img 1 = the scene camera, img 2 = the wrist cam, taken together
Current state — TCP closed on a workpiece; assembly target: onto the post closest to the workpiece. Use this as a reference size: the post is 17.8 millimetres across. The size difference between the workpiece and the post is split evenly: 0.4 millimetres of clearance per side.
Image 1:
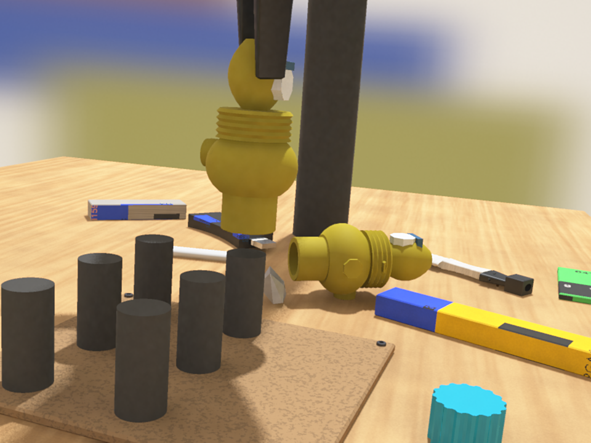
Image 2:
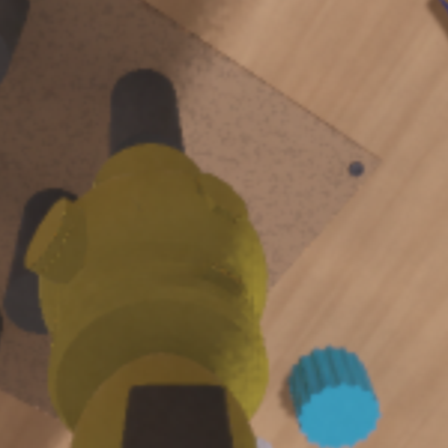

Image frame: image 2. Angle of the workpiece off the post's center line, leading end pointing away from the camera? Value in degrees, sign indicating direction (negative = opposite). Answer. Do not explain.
0
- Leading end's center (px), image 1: (248, 228)
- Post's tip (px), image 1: (246, 253)
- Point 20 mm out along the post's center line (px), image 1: (249, 209)
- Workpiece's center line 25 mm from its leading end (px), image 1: (251, 173)
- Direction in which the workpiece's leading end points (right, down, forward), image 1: [-0.07, 0.98, 0.20]
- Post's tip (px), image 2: (147, 168)
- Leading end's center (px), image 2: (149, 195)
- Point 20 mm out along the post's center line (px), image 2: (150, 218)
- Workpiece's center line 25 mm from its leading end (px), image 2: (153, 269)
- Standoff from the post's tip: 11.2 mm
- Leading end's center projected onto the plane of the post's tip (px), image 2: (148, 168)
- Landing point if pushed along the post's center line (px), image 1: (246, 253)
